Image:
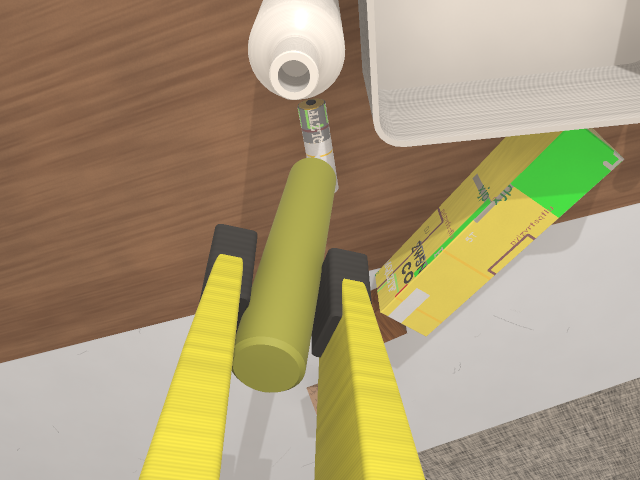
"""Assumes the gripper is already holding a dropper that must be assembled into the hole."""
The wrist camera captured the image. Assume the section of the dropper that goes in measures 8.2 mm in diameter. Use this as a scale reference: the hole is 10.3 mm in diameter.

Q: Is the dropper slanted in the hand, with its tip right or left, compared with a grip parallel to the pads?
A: right

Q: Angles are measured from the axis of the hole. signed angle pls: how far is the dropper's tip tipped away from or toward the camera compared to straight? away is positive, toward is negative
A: +2°

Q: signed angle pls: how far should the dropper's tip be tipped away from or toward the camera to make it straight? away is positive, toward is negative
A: -2°

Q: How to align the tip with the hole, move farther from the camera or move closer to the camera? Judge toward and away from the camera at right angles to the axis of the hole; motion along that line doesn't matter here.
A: closer

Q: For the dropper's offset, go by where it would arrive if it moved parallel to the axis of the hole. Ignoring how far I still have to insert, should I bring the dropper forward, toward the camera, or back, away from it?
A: I should bring it forward.

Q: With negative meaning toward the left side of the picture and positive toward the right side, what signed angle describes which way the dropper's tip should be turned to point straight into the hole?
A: -6°

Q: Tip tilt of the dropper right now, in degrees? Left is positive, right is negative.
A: -6°

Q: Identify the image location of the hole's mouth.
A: [293, 76]

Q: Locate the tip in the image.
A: [317, 157]

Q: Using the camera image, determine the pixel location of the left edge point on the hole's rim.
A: [277, 75]

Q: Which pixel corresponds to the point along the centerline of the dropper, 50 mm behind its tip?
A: [298, 238]

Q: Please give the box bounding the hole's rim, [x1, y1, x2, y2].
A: [277, 60, 310, 92]

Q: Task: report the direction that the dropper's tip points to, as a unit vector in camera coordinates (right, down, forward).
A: [0.11, -0.55, 0.83]

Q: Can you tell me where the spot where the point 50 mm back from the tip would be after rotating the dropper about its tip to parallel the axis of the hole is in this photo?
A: [318, 244]

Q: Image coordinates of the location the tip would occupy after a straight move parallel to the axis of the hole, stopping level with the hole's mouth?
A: [317, 146]
